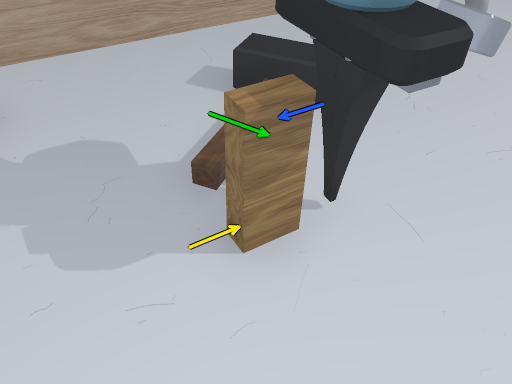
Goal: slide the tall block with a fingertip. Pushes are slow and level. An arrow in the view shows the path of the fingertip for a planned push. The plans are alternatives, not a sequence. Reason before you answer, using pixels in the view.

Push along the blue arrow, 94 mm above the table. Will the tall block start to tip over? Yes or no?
Center of mass: (266, 169)
Path: (322, 104) to (280, 117)
The push is 94 mm up, and the edge of the base is 24 mm past the center of mass.
Tipping takes table friction over about 0.3, and most tables have more.
Answer: Yes

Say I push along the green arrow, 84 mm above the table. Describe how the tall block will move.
Center of mass: (266, 169)
Path: (209, 113) to (267, 134)
The push is 84 mm up, and the edge of the base is 14 mm past the center of mass.
Tipping takes table friction over about 0.2, and most tables have more.
Answer: It starts to tip over.
